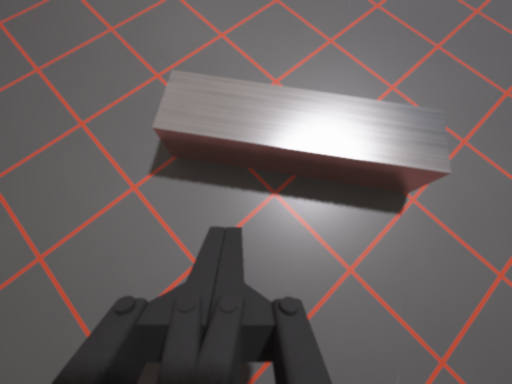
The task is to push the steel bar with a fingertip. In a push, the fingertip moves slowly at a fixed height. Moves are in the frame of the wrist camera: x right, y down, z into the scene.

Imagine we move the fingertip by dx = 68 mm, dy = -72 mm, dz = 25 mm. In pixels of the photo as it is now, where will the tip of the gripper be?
[359, 97]

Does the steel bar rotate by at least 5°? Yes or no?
Yes

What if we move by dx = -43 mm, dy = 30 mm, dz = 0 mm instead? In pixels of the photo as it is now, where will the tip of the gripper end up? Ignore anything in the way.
[126, 310]

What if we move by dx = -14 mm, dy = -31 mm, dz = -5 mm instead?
[189, 168]
